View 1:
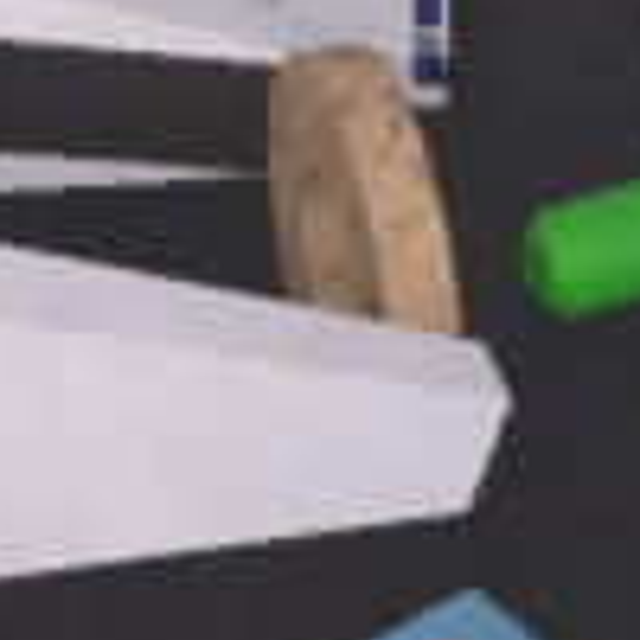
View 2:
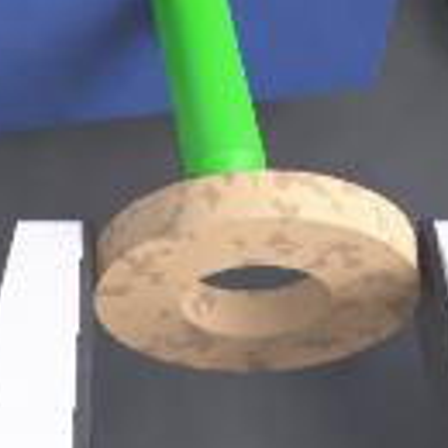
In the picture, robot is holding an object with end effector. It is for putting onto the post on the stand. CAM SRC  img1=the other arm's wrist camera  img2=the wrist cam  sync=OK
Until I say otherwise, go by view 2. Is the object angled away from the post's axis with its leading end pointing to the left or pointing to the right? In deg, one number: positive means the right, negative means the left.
8
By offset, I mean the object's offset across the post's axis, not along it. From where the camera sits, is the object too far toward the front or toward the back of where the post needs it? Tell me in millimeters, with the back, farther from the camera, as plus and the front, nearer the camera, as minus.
-4.8 mm
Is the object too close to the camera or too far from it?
Too close
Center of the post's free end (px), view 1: (537, 269)
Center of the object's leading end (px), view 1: (397, 259)
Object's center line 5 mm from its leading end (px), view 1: (331, 271)
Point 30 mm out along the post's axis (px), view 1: (168, 378)
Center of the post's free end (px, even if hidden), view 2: (229, 185)
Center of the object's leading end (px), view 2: (253, 256)
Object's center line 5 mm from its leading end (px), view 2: (256, 300)
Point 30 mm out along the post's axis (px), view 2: (286, 443)
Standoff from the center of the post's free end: 11.7 mm
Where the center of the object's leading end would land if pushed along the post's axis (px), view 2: (232, 160)
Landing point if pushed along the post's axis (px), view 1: (540, 218)
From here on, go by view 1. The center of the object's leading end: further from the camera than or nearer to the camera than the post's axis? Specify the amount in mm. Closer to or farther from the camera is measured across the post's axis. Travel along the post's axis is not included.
3.2 mm nearer
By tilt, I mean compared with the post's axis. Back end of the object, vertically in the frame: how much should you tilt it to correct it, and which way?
5°, down
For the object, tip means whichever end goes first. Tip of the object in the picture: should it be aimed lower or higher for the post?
higher
